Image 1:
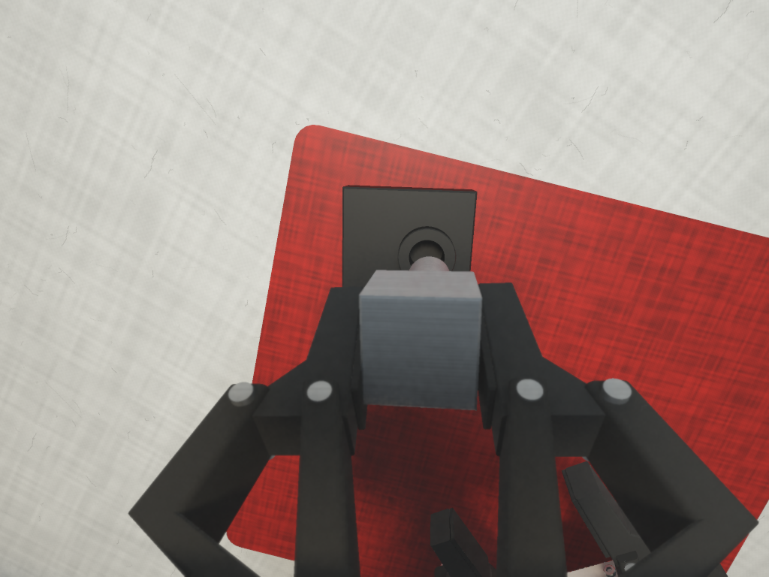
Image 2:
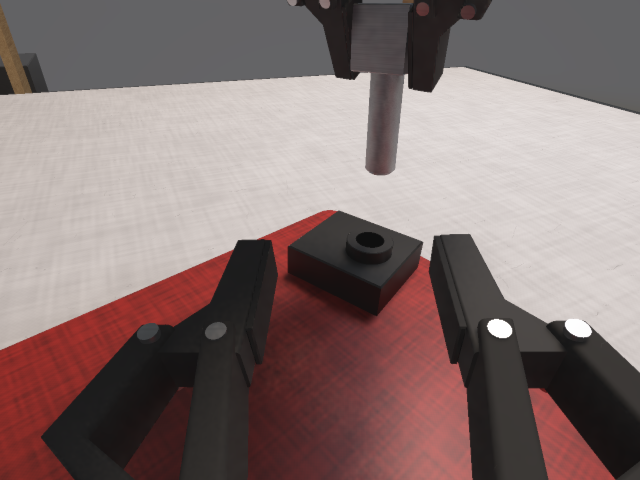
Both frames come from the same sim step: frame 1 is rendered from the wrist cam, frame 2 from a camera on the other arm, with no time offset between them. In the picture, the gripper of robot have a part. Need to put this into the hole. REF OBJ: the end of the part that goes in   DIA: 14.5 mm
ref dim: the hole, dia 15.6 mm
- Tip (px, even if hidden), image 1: (429, 276)
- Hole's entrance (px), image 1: (426, 257)
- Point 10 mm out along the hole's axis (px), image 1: (427, 262)
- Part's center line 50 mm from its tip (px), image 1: (423, 321)
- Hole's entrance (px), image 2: (370, 239)
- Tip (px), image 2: (379, 171)
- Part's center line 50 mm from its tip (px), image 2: (388, 60)
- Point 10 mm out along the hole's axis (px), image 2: (372, 223)
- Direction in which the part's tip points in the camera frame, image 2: [0.00, 0.85, 0.52]
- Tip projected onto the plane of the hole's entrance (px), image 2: (371, 238)
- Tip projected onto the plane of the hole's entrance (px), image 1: (426, 254)
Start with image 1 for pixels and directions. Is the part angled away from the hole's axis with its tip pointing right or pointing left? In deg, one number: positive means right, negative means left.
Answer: 3
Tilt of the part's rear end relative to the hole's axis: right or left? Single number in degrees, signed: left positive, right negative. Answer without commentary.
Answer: 3
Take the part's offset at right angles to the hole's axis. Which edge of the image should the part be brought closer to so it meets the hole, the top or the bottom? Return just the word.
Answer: bottom
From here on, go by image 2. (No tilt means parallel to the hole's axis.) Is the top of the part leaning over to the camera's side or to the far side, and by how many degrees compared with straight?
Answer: To the far side, 2 degrees.
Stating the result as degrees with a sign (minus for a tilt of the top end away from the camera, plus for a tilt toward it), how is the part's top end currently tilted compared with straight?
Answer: -2°
